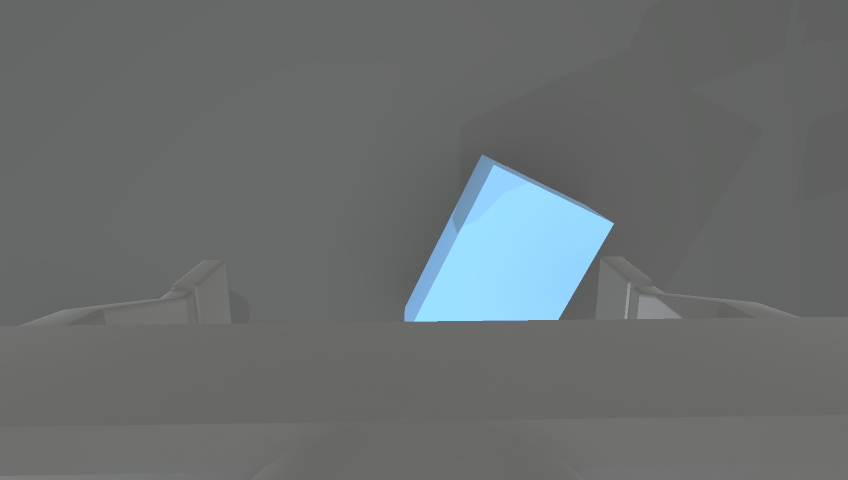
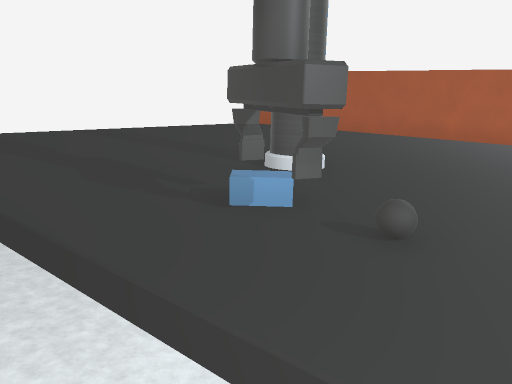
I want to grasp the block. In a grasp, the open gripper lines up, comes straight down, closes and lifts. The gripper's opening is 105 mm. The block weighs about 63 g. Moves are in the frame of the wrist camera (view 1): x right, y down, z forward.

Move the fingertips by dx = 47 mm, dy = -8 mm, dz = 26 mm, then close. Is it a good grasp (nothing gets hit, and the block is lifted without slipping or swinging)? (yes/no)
yes

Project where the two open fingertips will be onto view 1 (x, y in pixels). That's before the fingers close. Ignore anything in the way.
(399, 271) and (712, 268)
